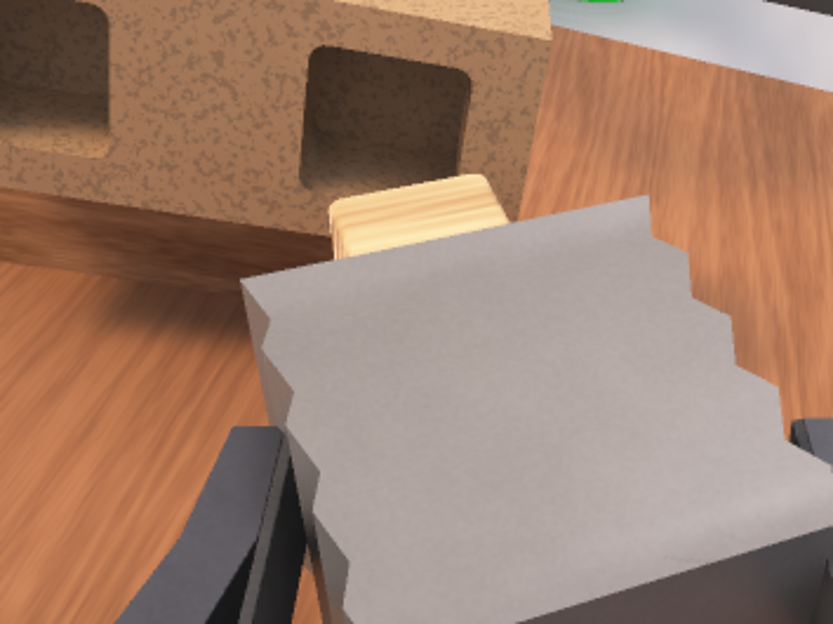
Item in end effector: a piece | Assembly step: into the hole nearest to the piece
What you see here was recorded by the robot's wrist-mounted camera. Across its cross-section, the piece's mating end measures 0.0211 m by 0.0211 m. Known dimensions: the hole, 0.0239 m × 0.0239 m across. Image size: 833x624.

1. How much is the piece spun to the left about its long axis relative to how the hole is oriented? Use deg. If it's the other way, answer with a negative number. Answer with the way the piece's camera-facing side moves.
11.5
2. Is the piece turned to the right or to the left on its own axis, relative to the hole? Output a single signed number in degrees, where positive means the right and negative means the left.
-11.5
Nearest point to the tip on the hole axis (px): (368, 219)
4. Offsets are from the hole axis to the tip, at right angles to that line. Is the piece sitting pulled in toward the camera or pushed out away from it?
Pushed out away from the camera, 3 mm.
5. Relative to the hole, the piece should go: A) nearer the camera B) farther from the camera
A
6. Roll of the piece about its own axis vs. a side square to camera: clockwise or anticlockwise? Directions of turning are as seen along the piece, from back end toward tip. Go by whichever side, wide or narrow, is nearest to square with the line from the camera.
Clockwise
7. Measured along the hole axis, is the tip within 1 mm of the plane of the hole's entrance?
No
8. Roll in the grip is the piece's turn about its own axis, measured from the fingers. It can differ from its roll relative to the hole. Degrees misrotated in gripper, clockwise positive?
+1.6°
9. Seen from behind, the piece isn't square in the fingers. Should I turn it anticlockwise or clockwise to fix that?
anticlockwise
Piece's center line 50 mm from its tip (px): (536, 520)
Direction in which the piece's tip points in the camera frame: [-0.38, -0.68, 0.63]
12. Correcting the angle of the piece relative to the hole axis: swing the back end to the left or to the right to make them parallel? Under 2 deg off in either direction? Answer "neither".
Left
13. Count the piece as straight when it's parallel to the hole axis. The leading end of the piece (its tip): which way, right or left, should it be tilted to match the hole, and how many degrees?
Right, 20.5°
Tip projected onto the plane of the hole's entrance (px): (421, 157)
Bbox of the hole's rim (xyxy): [297, 42, 474, 214]
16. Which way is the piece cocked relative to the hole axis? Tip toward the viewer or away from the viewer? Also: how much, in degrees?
Toward, 7.2 deg
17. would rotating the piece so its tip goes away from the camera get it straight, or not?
yes
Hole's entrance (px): (384, 132)
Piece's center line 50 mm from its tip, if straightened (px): (382, 479)
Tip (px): (410, 246)
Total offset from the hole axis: 7 mm
